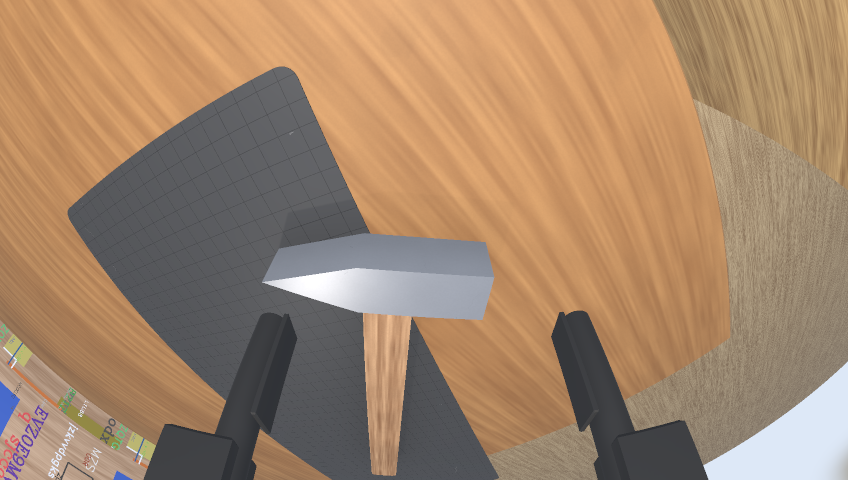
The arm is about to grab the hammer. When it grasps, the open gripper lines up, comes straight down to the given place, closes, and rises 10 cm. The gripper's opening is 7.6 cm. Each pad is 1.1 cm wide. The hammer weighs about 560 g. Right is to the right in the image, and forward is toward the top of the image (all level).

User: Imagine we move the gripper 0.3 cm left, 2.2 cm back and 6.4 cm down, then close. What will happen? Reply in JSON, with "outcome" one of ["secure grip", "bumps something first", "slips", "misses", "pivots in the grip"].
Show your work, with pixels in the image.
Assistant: Open fingertips: [333, 255] and [498, 254]
Their height above the table: 1.6 cm
Way in: a finger hits the hammer at [328, 271].
Answer: {"outcome": "bumps something first"}

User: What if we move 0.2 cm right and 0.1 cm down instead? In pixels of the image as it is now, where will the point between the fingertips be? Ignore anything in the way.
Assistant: [431, 325]

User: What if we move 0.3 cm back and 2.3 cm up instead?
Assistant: [424, 406]

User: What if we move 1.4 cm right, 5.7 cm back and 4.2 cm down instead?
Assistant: [452, 342]

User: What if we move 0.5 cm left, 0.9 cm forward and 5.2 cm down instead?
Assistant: [409, 208]
